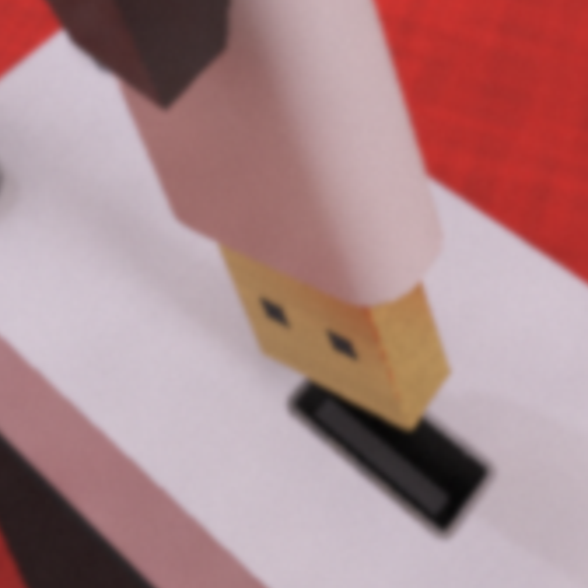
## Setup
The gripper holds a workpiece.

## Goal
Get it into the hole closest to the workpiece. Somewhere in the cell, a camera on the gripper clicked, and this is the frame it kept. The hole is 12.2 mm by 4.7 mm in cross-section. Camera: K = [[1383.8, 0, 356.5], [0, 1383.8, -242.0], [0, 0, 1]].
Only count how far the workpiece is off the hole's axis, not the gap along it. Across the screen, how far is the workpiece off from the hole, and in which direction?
2 mm to the left

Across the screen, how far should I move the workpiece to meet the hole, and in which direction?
2 mm to the right

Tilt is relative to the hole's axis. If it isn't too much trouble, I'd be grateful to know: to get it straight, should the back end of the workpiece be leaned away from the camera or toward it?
Toward

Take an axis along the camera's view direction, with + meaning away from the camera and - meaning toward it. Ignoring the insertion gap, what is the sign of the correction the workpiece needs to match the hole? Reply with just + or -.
-

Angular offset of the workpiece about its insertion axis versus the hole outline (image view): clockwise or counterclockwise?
counterclockwise

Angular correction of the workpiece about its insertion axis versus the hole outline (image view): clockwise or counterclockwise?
clockwise

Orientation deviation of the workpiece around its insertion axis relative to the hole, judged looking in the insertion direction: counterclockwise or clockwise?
counterclockwise

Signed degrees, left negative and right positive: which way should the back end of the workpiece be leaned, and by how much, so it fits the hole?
+11°
